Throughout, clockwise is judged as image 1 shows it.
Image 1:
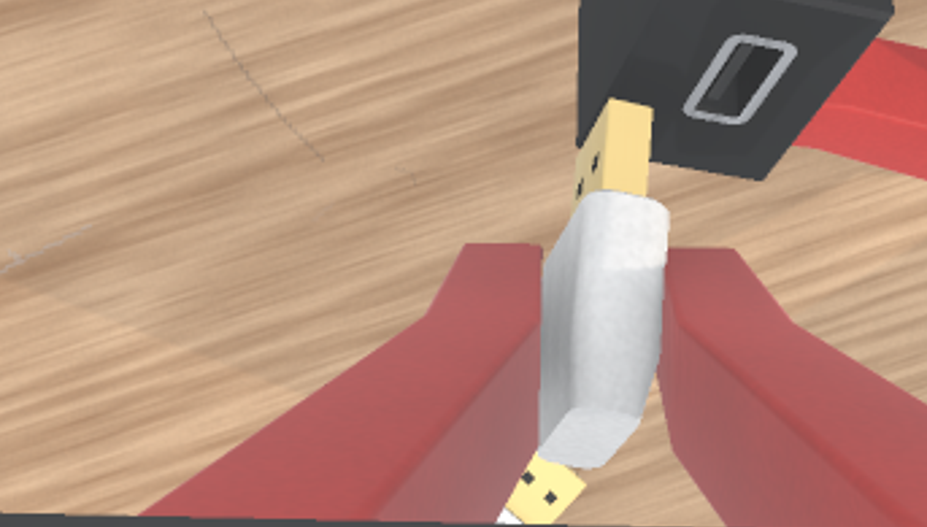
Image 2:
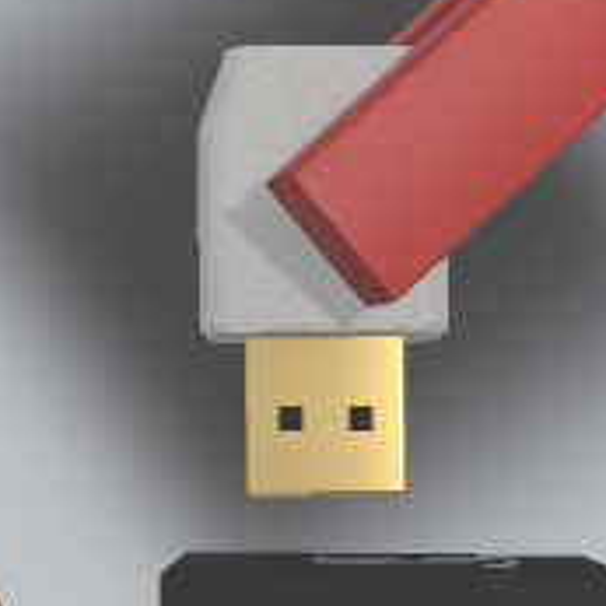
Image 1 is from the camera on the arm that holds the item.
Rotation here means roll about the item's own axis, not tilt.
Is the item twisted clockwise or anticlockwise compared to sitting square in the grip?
Clockwise
